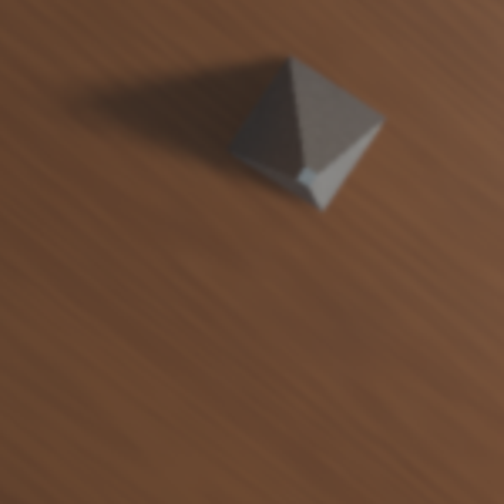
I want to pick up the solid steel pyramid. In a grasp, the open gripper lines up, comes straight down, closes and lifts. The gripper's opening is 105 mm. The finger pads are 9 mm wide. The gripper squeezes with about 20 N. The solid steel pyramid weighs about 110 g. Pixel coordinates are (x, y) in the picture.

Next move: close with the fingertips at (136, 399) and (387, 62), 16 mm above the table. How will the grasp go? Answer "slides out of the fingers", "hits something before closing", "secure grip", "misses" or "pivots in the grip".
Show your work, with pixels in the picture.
Way in: clear.
The fingers overlap it by 26 mm from their tips.
Width at the pads: 19 mm
Once gripped, the pads press on it about 20° from head-on.
Weight: about 110 g
Center of mass: (306, 144), 3 mm horizontally from the middle of where it's gripped
The pads can hold that.
Answer: secure grip
